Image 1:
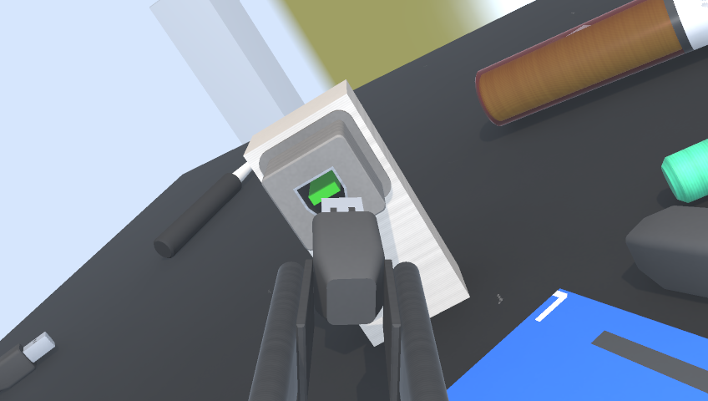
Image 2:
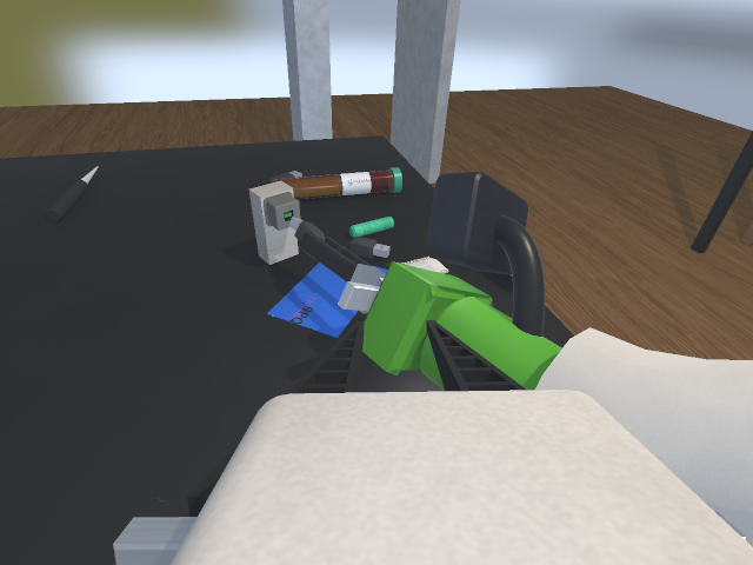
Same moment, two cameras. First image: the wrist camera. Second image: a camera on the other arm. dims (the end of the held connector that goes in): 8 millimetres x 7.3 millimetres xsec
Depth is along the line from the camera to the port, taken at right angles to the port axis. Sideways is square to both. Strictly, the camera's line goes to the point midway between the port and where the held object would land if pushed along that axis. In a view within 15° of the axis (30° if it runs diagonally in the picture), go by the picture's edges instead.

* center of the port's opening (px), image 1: (324, 195)
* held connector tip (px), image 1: (341, 213)
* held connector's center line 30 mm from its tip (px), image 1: (350, 295)
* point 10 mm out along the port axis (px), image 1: (323, 213)
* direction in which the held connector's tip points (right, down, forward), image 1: [-0.06, -0.43, 0.90]
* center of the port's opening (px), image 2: (288, 215)
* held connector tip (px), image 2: (294, 222)
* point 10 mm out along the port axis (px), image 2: (296, 220)
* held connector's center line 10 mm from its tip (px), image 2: (301, 228)
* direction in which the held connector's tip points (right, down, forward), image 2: [-0.65, -0.53, 0.55]
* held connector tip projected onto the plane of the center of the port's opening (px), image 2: (291, 219)
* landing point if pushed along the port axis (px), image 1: (341, 206)
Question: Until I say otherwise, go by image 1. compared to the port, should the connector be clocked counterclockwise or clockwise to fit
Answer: counterclockwise
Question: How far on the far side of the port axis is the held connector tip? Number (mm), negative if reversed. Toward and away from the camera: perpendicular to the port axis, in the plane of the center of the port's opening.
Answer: 2.3
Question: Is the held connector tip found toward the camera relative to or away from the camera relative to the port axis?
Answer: away
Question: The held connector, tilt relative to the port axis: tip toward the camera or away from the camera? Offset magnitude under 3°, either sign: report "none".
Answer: toward
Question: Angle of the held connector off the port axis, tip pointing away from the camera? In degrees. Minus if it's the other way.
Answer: -4
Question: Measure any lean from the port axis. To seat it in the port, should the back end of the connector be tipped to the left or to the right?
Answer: left
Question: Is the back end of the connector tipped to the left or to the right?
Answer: right
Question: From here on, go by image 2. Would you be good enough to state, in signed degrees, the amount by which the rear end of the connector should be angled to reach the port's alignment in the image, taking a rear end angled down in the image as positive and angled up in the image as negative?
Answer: -4°
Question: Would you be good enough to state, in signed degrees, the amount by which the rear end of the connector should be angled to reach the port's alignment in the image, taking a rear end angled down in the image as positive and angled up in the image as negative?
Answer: -4°
